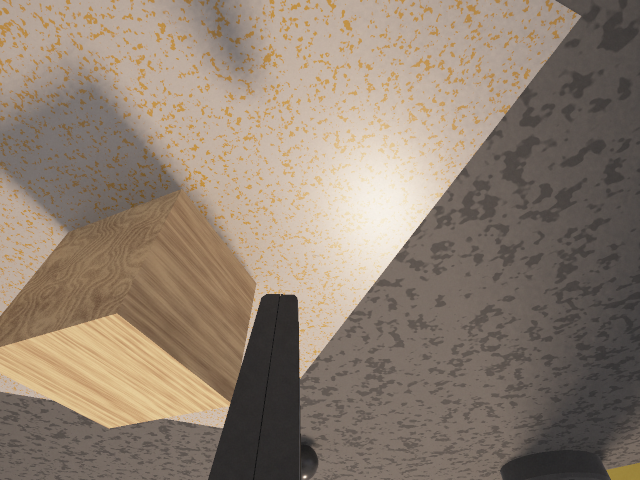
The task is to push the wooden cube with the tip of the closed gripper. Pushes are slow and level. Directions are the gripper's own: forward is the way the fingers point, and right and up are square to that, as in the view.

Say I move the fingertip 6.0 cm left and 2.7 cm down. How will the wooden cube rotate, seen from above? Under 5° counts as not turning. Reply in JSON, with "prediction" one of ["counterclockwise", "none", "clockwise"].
{"prediction": "counterclockwise"}

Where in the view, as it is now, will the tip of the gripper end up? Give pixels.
[104, 351]

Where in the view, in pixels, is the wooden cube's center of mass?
[144, 311]

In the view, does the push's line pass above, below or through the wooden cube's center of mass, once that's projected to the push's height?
Above it

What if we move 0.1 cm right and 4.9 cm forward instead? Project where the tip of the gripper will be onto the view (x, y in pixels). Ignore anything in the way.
[296, 198]

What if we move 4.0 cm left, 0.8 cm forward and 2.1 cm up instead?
[123, 221]

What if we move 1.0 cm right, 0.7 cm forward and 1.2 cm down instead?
[316, 308]

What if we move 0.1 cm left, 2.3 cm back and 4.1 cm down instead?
[279, 444]

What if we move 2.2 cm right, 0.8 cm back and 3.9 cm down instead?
[352, 393]
